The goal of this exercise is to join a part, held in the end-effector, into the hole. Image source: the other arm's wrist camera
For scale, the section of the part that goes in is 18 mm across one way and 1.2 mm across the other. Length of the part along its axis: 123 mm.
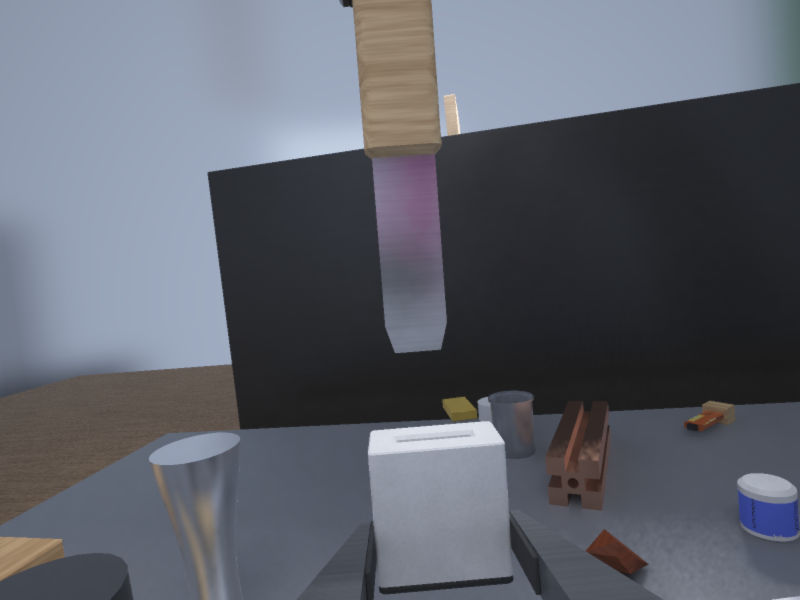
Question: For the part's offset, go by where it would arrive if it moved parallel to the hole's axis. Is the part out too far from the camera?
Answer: Yes
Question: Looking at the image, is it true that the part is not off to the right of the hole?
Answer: Yes
